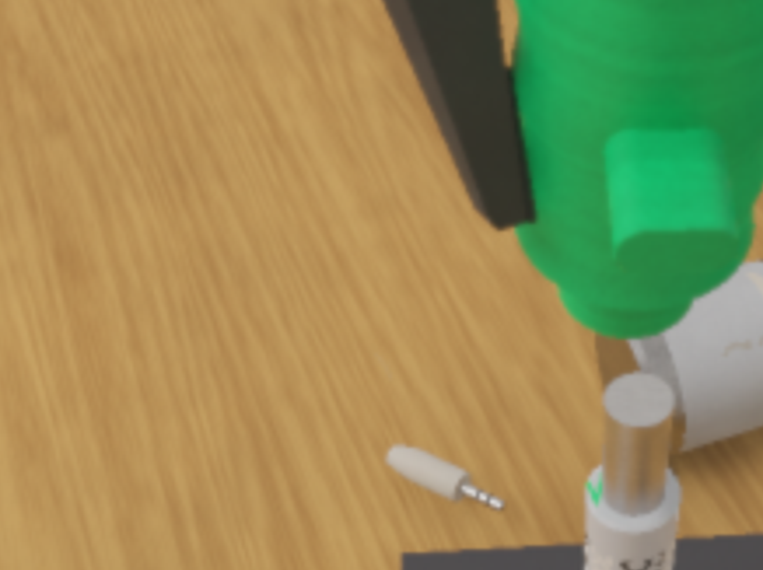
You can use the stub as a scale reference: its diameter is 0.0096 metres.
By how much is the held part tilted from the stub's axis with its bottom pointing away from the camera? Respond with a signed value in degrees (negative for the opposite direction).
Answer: 5
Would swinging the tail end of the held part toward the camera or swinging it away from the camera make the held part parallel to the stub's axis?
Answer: Away
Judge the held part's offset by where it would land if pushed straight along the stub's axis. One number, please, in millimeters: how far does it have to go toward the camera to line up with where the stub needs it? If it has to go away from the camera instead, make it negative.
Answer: -8 mm
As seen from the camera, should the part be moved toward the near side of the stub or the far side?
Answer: far
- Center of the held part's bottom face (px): (626,285)
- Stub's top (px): (638,399)
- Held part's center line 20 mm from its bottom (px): (641,148)
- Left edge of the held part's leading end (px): (556,280)
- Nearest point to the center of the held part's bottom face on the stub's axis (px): (649,237)
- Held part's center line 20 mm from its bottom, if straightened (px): (632,134)
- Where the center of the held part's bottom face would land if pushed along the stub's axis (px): (619,444)
